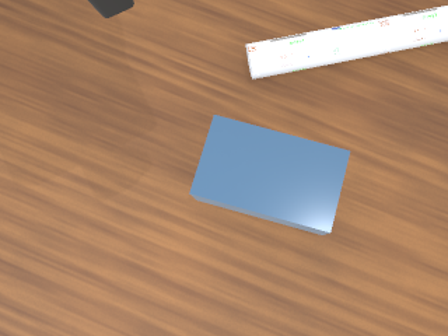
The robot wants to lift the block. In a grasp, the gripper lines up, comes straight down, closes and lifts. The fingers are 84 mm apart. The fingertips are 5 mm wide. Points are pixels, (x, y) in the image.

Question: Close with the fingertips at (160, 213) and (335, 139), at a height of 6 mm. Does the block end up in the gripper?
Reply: Yes
